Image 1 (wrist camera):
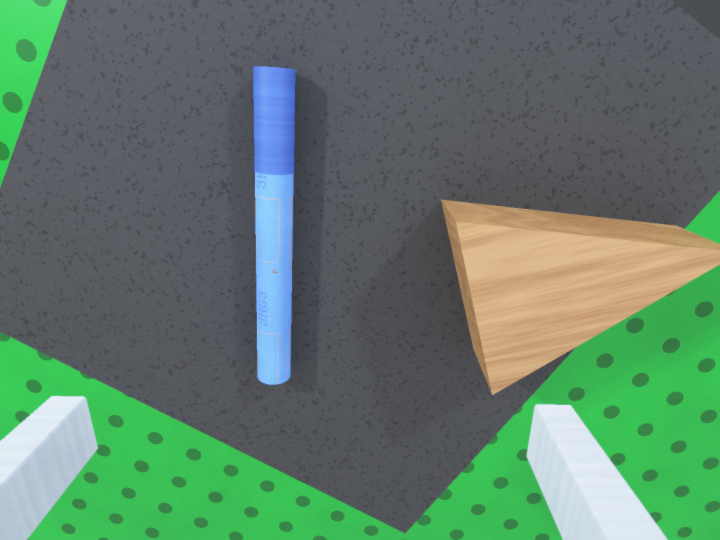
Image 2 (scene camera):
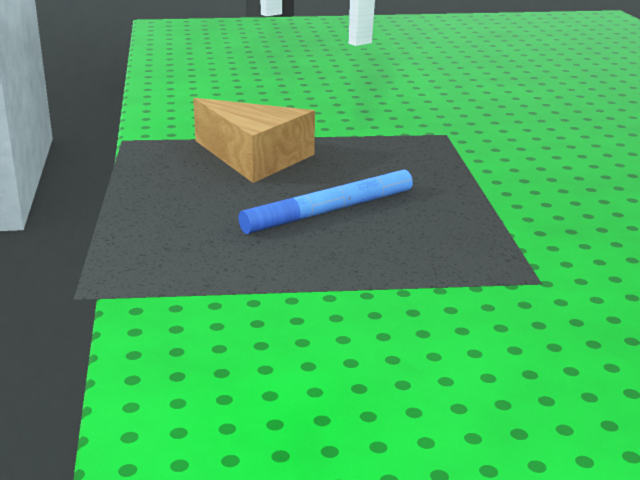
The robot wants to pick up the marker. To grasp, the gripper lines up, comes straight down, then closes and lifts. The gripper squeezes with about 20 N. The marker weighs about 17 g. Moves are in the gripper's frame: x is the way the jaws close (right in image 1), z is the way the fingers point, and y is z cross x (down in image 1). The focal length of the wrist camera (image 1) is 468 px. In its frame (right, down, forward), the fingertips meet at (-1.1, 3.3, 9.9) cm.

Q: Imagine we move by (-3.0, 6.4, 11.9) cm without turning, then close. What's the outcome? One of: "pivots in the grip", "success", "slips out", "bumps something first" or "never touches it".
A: success

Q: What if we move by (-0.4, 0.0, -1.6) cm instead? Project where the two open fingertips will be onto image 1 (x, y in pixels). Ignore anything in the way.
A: (21, 481) and (537, 492)

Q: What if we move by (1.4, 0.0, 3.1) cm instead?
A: (204, 349) and (543, 355)

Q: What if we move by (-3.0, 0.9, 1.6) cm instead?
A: (18, 409) and (384, 415)

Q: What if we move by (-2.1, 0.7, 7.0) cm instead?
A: (147, 310) and (406, 314)
